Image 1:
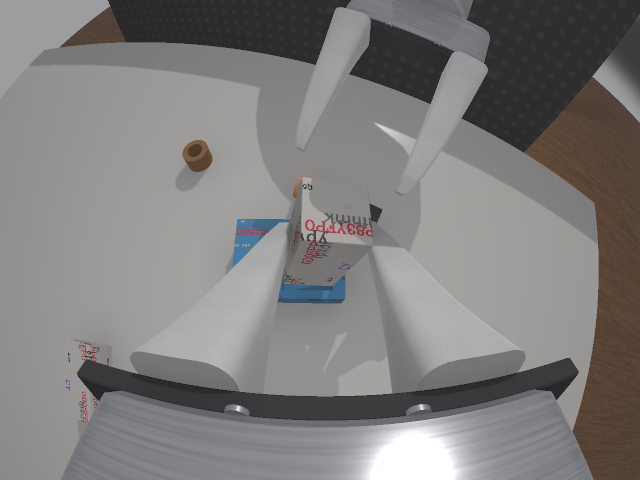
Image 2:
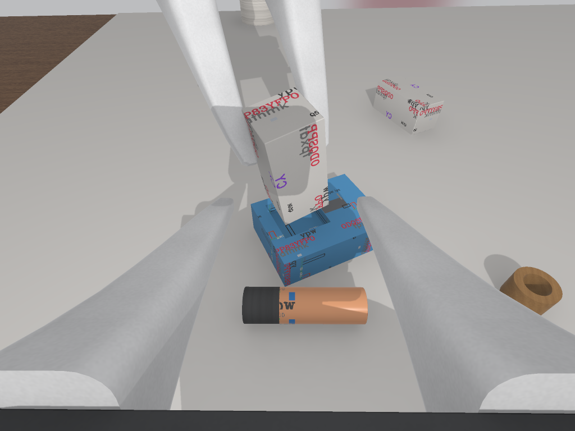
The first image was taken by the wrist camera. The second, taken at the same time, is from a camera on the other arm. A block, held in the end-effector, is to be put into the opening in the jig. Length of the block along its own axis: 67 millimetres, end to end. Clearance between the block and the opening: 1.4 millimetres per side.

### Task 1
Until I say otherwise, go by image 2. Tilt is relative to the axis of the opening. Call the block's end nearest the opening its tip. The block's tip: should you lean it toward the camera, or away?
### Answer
toward
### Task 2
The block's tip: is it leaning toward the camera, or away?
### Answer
away
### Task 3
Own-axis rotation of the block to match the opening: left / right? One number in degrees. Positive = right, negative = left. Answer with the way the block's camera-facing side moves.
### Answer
0.0
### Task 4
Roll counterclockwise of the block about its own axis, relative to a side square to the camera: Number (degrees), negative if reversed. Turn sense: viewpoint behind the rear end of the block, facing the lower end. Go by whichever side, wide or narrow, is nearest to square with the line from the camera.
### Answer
18.6
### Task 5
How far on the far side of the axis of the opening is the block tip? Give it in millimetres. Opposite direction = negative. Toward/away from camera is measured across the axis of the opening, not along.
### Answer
0
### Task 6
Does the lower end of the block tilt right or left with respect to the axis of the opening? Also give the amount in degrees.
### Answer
Right, 7.2°
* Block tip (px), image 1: [308, 261]
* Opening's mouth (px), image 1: [307, 266]
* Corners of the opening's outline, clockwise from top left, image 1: [284, 242], [331, 243], [332, 290], [282, 289]
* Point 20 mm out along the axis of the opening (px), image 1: [307, 257]
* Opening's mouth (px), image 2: [297, 213]
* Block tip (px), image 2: [296, 198]
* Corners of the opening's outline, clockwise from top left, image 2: [265, 205], [307, 191], [330, 221], [285, 238]
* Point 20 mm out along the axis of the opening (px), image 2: [297, 191]
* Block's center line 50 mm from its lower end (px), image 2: [285, 140]
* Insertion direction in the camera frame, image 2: [0.01, 0.68, 0.73]
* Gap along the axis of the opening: 13 mm
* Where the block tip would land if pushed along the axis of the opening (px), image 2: [296, 212]
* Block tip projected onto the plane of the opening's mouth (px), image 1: [308, 267]
